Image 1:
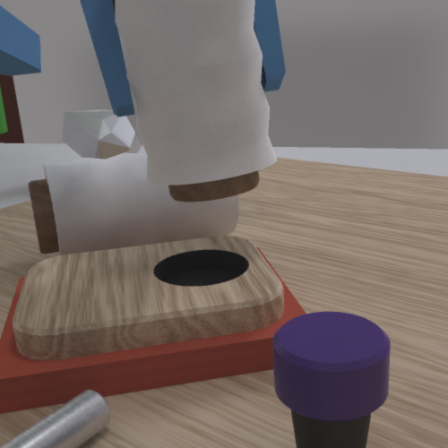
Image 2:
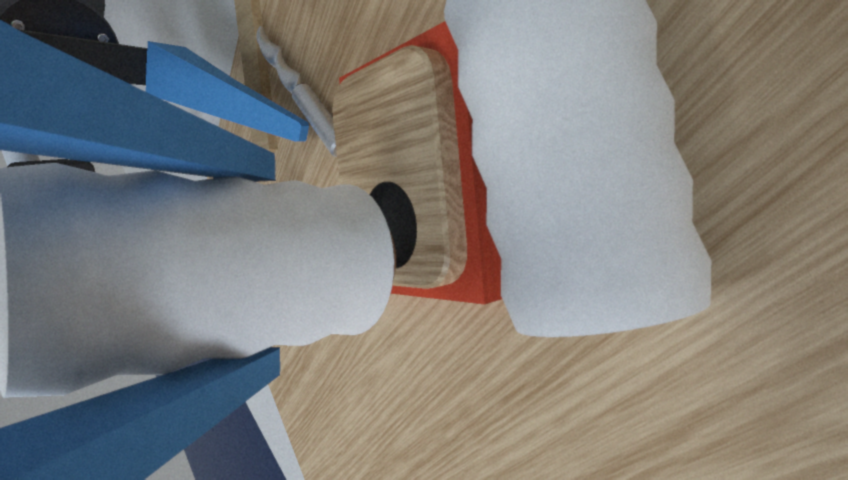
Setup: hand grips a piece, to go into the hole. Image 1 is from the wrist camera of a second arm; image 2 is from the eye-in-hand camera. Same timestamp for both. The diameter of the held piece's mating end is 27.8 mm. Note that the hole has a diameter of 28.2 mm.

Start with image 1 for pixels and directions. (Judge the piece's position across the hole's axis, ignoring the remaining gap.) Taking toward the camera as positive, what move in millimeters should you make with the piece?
13.9 mm
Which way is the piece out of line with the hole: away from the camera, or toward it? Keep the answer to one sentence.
It is out of line away from the camera.
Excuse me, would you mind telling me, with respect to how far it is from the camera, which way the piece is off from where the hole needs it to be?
Too far from the camera
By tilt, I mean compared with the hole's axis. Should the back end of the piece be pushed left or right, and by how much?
Right, 6°
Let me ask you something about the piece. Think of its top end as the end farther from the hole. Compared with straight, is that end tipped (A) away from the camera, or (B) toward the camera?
A
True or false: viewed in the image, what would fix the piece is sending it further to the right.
False
